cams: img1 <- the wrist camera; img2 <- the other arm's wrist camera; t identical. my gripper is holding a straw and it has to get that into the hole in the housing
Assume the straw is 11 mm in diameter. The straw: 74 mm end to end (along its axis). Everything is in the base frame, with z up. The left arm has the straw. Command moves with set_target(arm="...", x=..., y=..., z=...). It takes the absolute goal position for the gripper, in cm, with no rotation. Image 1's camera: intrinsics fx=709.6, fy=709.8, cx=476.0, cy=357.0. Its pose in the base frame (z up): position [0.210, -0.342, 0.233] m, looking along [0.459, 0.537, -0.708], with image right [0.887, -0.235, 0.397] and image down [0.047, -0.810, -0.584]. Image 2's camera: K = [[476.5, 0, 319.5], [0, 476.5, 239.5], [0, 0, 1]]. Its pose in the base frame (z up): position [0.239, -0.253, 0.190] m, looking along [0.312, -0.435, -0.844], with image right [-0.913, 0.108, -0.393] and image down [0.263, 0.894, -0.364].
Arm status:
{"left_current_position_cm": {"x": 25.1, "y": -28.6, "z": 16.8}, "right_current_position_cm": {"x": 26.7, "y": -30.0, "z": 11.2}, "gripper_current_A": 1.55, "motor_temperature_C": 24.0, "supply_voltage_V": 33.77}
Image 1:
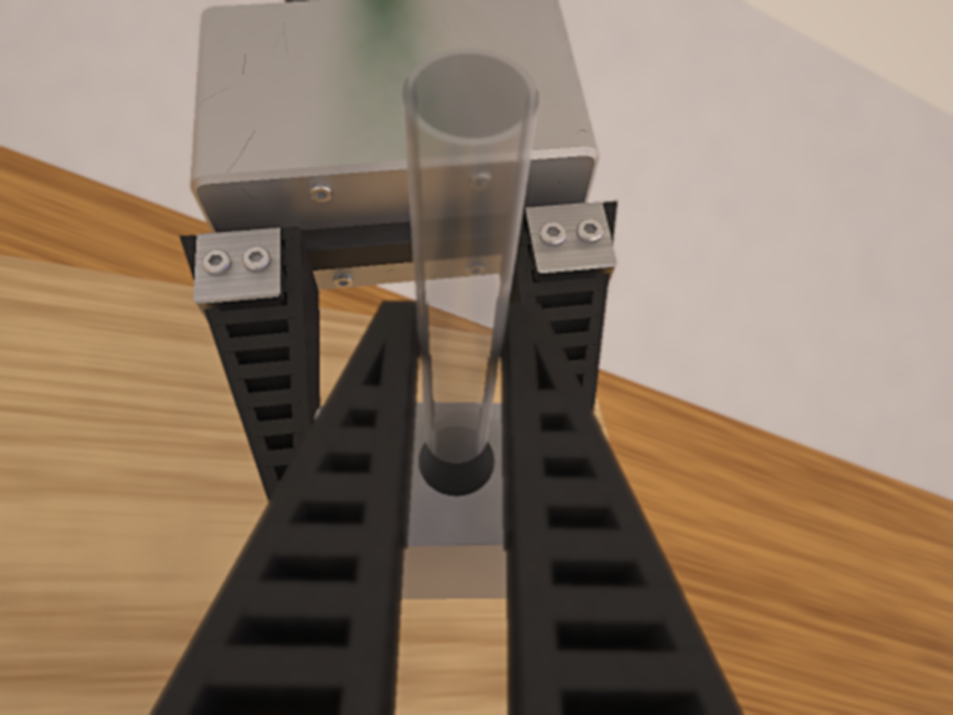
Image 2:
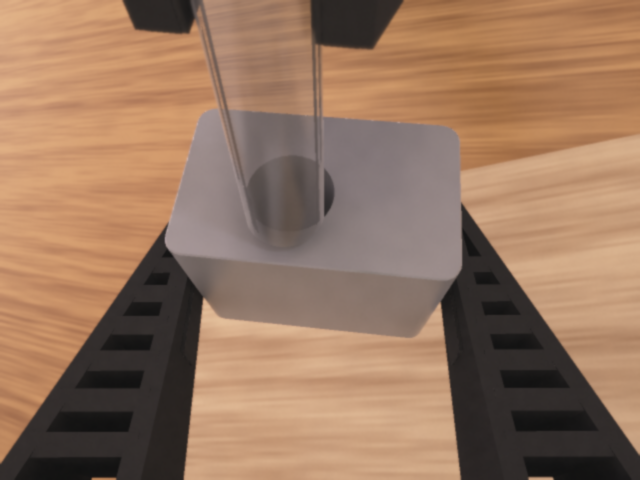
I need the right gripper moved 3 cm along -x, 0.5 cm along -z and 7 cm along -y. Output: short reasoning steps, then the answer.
Now at {"x": 26.7, "y": -30.0, "z": 11.2}
Move by {"x": -3.0, "y": -7.0, "z": -0.5}
x: 26.7 - 3.0 = 23.7
y: -30.0 - 7.0 = -37.0
z: 11.2 - 0.5 = 10.7
Final answer: set_target(arm="right", x=23.7, y=-37.0, z=10.7)
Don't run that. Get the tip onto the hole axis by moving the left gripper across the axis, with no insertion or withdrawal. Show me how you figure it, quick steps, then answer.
Now at {"x": 25.1, "y": -28.6, "z": 16.8}
Move by {"x": -0.1, "y": -0.4, "z": 0.0}
x: 25.1 - 0.1 = 25.0
y: -28.6 - 0.4 = -29.0
z: 16.8 + 0.0 = 16.8
Final answer: set_target(arm="left", x=25.0, y=-29.0, z=16.8)
